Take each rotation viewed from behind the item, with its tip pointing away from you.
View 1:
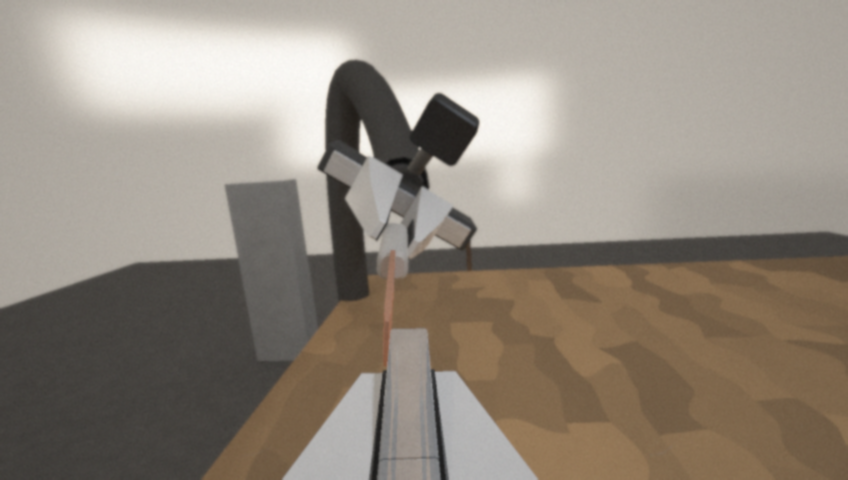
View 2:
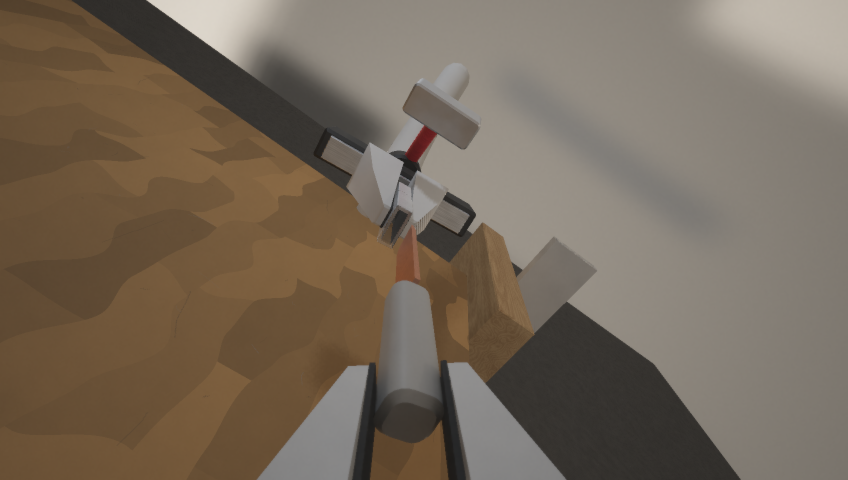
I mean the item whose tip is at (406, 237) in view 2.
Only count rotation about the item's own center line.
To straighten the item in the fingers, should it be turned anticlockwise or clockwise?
anticlockwise

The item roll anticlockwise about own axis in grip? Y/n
no
